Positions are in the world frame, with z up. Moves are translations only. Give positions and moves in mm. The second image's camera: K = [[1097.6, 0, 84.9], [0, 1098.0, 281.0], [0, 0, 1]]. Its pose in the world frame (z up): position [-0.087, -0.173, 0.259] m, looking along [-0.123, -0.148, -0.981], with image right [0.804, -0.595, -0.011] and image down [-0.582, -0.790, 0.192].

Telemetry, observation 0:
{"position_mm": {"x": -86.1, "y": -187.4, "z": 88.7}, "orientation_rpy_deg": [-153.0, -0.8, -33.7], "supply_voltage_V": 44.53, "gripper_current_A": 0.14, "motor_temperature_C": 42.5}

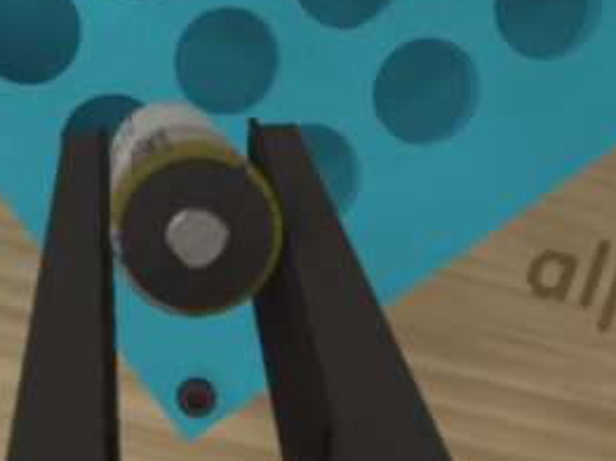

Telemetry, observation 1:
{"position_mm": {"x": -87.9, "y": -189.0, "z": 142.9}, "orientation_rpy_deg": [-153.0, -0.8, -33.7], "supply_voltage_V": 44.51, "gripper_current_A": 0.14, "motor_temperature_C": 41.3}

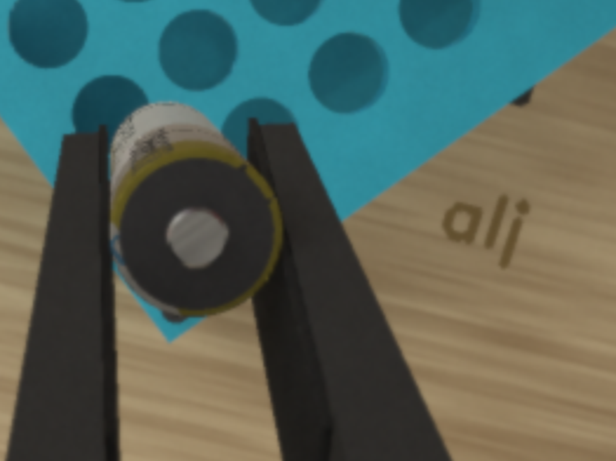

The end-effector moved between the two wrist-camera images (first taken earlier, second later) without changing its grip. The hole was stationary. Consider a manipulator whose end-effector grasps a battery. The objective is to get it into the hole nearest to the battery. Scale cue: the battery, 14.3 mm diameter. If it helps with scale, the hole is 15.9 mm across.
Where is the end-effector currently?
{"x": -87.9, "y": -189.0, "z": 142.9}
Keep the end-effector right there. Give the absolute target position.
{"x": -87.9, "y": -189.0, "z": 142.9}
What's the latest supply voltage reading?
44.51 V
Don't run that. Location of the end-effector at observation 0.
{"x": -86.1, "y": -187.4, "z": 88.7}
